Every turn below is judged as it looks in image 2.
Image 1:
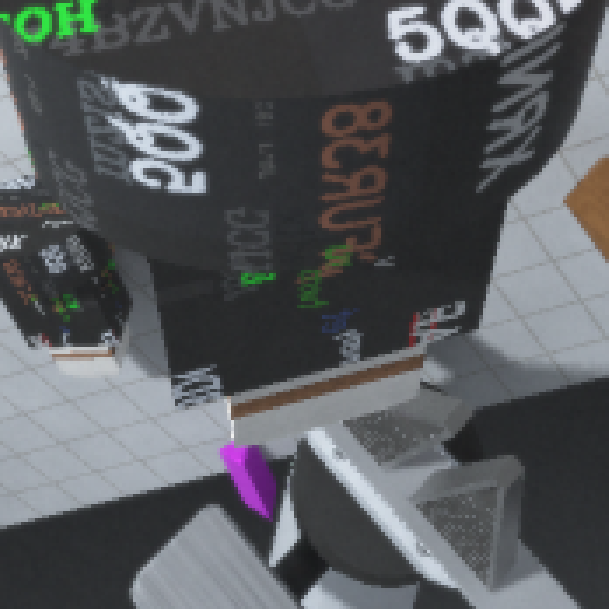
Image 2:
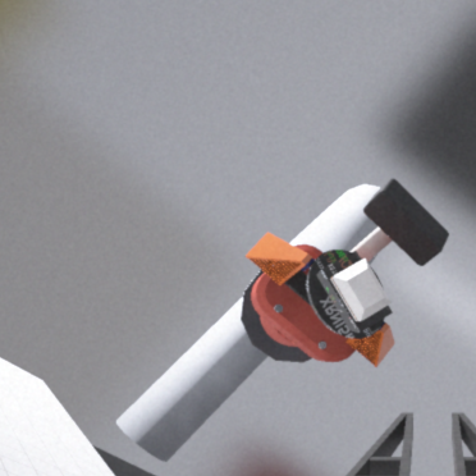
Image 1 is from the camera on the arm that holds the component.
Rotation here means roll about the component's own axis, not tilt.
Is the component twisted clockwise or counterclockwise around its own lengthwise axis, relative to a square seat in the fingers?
Clockwise
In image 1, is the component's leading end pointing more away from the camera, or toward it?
Away
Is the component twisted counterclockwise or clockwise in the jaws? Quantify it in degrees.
Clockwise, 18°
